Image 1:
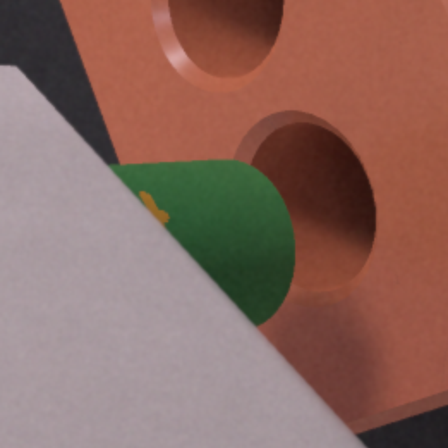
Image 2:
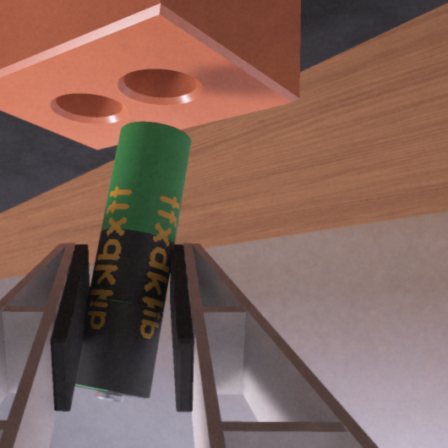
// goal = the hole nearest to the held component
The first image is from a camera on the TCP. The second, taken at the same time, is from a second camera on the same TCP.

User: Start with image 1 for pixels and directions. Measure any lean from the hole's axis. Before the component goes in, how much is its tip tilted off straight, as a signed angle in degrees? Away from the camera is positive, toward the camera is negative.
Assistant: +3.4°
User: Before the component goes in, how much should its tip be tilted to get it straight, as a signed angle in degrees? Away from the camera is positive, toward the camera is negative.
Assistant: -3.4°
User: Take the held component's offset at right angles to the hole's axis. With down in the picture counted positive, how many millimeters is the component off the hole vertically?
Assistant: 2 mm
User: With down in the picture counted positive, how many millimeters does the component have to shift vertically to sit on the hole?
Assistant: -2 mm
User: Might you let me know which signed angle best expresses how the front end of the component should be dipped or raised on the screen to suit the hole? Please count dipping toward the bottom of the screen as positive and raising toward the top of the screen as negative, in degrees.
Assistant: -4.6°
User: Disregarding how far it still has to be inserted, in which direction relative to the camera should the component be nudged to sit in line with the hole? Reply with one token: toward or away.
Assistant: away
